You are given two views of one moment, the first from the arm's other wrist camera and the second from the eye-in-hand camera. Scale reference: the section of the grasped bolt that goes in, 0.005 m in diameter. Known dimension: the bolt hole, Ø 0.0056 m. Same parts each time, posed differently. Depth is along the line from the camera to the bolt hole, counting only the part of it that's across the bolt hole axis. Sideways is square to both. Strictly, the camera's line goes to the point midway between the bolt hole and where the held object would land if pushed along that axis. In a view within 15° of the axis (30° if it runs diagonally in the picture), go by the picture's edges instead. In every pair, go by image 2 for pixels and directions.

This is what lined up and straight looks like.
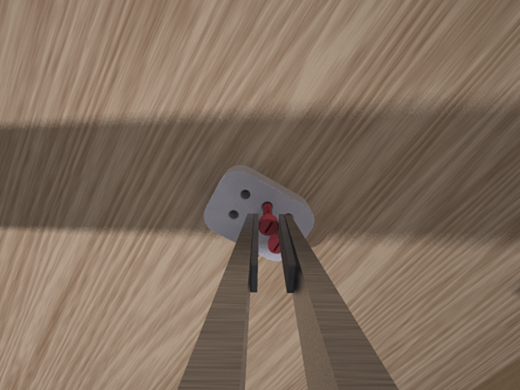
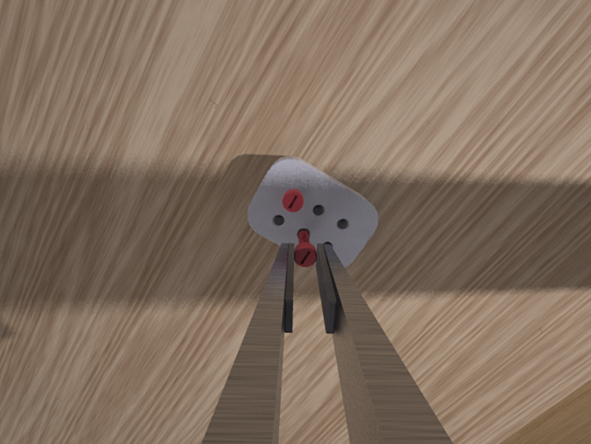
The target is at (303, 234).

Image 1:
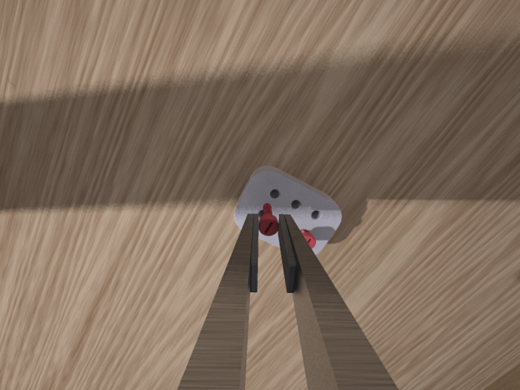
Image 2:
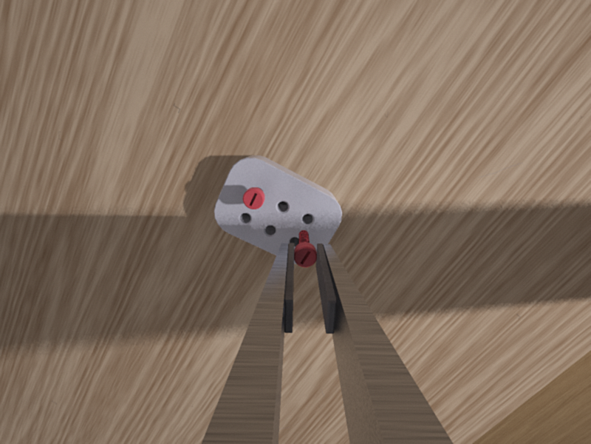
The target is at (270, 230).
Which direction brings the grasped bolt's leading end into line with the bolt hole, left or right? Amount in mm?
17 mm left
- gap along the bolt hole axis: 4 mm

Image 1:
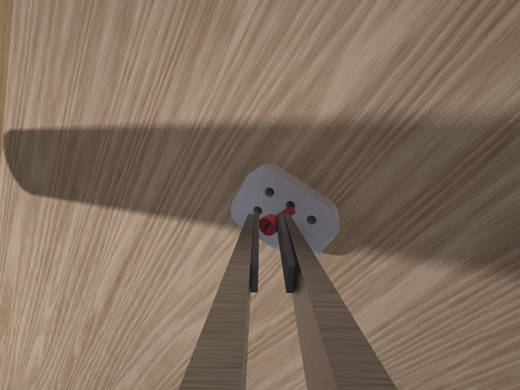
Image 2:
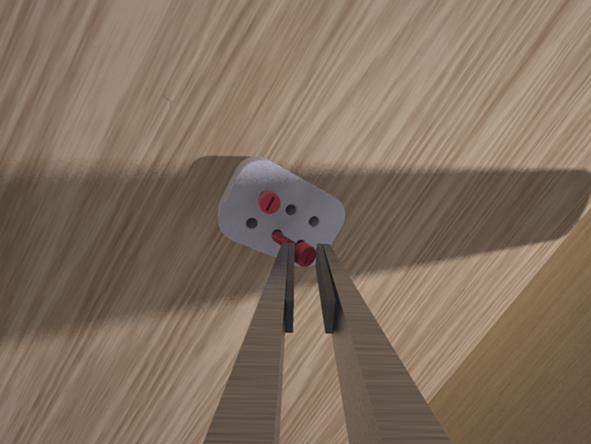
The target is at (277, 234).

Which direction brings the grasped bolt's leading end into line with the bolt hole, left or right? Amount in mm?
1 mm right

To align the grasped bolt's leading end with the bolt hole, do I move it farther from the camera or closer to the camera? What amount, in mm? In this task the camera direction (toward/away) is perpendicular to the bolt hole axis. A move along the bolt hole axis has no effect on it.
1 mm farther
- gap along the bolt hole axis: 4 mm

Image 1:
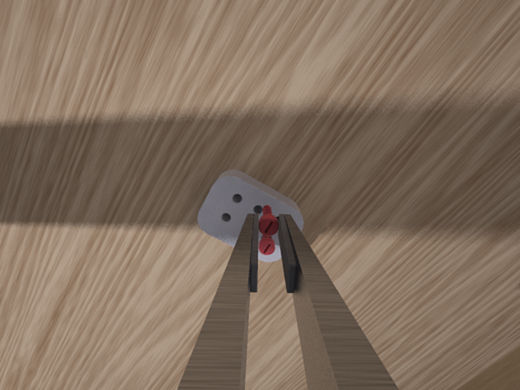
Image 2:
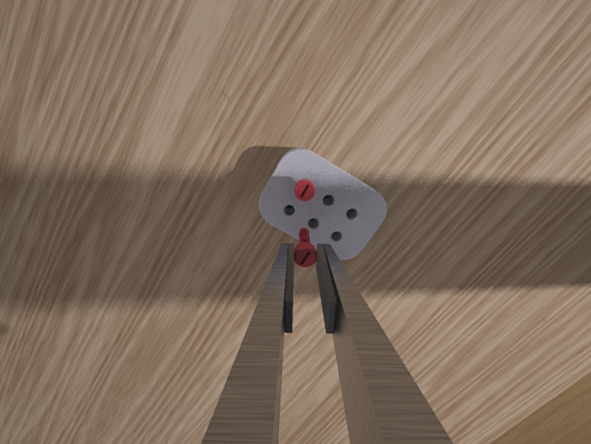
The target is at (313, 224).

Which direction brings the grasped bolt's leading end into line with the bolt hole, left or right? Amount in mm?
5 mm right

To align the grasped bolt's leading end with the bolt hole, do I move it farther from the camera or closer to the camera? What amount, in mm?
2 mm closer
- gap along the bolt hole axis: 5 mm

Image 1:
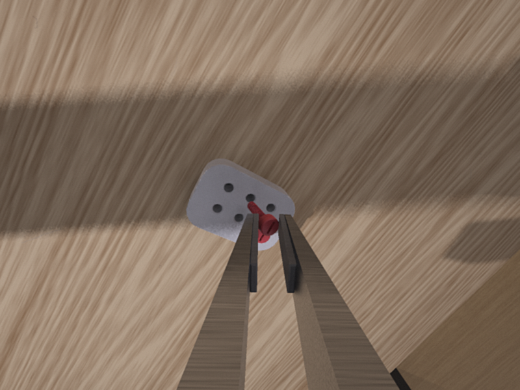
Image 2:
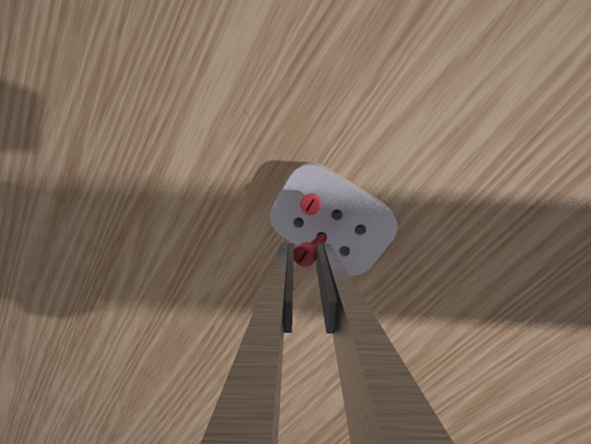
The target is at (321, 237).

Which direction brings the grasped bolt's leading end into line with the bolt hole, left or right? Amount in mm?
0 mm

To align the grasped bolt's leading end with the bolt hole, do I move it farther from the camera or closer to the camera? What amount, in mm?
2 mm farther
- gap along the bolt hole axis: 6 mm
